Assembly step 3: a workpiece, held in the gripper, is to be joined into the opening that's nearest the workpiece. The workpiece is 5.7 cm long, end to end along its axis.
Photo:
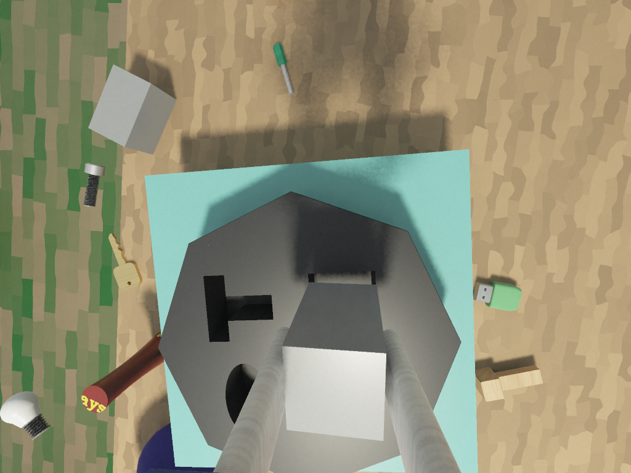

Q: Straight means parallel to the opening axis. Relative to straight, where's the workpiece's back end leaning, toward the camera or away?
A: It's leaning away from the camera.

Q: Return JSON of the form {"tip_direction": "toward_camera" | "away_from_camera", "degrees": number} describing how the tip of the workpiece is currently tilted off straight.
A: {"tip_direction": "toward_camera", "degrees": 8}

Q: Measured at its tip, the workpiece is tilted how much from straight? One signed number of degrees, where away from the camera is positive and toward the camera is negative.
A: -8°

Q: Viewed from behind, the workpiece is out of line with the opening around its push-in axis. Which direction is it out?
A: Clockwise

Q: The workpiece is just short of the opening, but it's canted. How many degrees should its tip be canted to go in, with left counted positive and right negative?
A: +3°

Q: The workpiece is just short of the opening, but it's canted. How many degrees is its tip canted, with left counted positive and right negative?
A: -3°

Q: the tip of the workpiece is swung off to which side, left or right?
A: right
